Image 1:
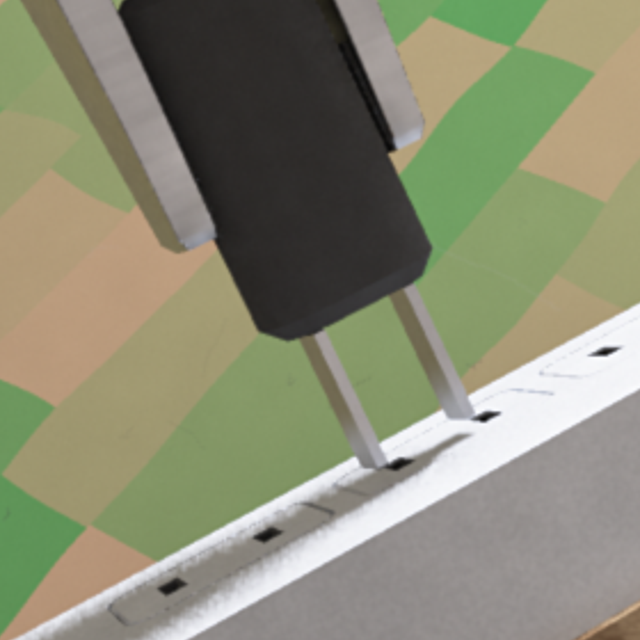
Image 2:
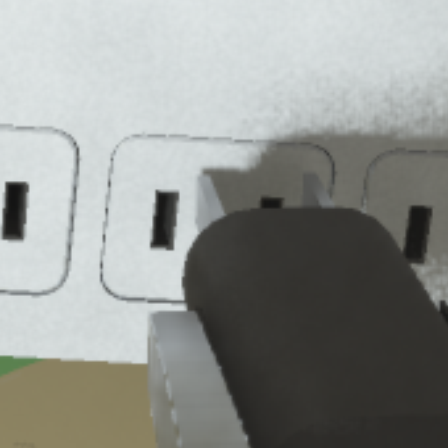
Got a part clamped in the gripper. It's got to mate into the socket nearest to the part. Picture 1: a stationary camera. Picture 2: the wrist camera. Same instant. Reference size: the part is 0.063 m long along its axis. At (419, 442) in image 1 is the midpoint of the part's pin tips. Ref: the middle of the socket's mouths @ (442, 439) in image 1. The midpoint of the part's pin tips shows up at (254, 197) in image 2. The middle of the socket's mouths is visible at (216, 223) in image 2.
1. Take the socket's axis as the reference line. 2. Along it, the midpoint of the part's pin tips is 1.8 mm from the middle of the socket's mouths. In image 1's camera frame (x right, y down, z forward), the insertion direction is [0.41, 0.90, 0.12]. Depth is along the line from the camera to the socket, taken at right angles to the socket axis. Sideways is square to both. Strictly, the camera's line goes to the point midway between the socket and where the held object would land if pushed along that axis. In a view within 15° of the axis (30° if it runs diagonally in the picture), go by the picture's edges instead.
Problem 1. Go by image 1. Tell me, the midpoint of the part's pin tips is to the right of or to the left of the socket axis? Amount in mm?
2.6 mm left

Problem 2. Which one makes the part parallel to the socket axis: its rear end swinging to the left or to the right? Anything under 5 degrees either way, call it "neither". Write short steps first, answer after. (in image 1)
Tip at (419, 442)
50 mm back along its center line: (242, 72)
If it were straight, that would be at (241, 72)
The difference has a component of 0.5 px to the right
At about 8.43 px/mm, that's 0.5 / 8.43 = 0.1 mm
Its rear end leans asin(0.1 / 50) = 0° that way
=> neither

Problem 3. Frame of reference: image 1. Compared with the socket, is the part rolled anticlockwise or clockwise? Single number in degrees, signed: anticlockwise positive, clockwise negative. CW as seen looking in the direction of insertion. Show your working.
Across its tip, its midline runs from (370, 470) to (467, 416)
Matched to the socket, that would run from (369, 470) to (469, 416)
So it's rolled about 5° anticlockwise
=> 5

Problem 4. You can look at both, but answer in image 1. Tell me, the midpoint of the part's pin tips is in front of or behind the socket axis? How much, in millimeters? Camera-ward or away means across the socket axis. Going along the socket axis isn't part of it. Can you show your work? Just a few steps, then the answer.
Image 1: tip at (419, 442), socket at (442, 439)
Image 2: tip at (254, 197), socket at (216, 223)
Let g be the gap along the axis, d the offset away from image 1's camera, and s the offset to the right in image 1
s ≈ -2.6 mm
In image 1 it looks 0.9 mm out along the axis: 0.98 g + 0.18 d = 0.9
In image 2 it looks 5.4 mm across the axis (right is positive): -0.63 d - 0.78 s = 5.4
Solving: g = 1.9 mm, d = -5.4 mm
=> 5.4 mm in front
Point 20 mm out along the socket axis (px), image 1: (373, 297)
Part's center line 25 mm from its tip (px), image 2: (300, 296)
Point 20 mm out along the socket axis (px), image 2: (247, 301)
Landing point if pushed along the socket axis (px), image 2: (251, 190)
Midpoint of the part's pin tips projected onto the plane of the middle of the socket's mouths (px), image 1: (426, 456)
